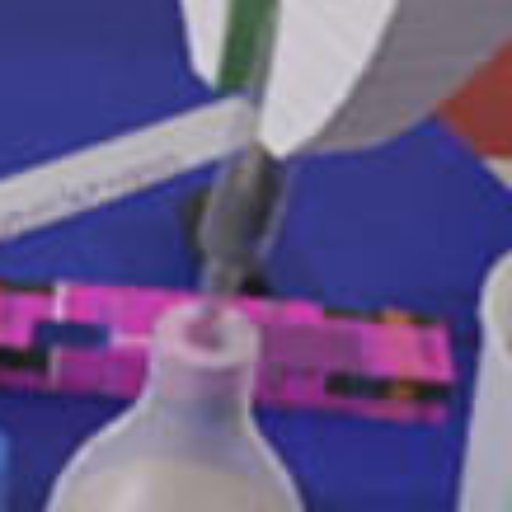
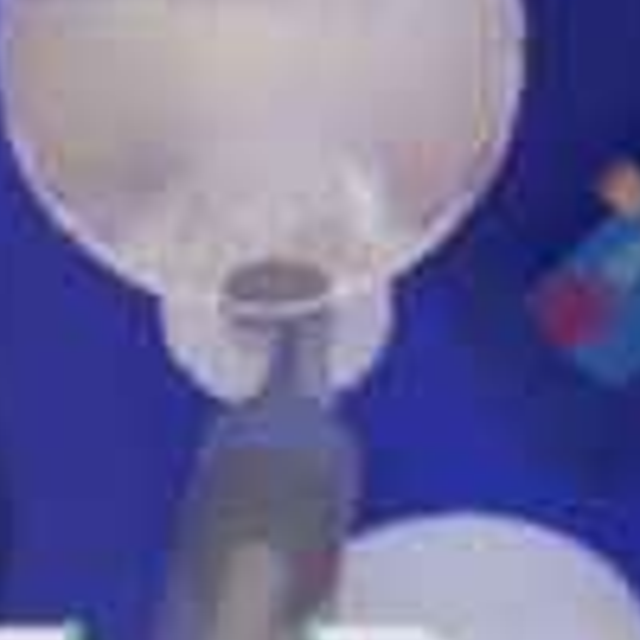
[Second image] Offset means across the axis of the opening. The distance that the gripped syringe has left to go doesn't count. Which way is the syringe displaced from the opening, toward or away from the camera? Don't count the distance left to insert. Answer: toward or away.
away

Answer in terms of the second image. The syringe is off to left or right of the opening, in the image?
Right

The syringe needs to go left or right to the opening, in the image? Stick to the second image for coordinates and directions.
Left

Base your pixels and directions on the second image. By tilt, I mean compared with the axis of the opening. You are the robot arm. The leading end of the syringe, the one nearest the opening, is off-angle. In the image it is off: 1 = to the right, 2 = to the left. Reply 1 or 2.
1

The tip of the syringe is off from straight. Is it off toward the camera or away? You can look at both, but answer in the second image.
toward

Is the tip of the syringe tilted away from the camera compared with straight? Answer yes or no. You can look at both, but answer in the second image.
no

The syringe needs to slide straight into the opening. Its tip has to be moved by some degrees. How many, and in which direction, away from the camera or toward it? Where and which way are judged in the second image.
2 degrees, away from the camera.
